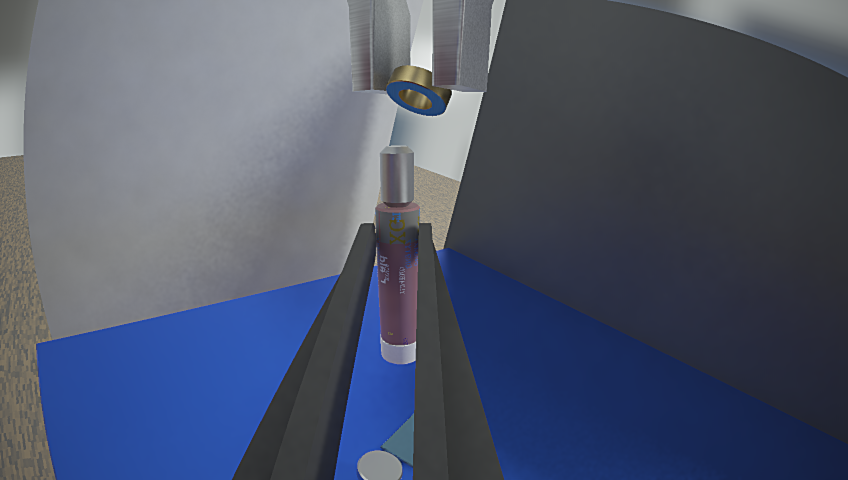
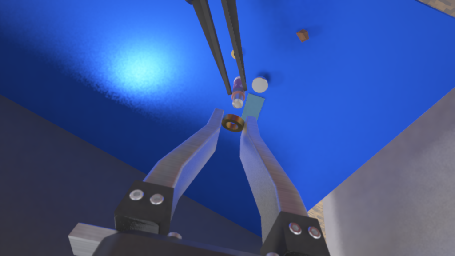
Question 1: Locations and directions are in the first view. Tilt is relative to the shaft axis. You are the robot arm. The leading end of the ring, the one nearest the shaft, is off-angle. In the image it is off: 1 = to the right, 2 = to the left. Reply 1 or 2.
2

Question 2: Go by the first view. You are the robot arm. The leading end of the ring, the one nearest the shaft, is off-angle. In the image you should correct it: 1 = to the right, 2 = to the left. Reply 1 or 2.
1

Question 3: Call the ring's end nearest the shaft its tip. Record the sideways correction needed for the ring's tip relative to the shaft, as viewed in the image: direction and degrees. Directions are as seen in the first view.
Right, 22°

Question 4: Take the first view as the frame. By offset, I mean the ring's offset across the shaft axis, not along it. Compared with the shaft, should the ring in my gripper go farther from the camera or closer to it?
It should go closer to the camera.

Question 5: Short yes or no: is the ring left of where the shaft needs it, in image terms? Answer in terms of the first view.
No

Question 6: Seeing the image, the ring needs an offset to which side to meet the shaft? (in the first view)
The left

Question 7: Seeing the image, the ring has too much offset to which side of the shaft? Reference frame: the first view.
The right

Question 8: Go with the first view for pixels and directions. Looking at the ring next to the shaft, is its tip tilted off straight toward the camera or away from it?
Its tip is tilted off toward the camera.
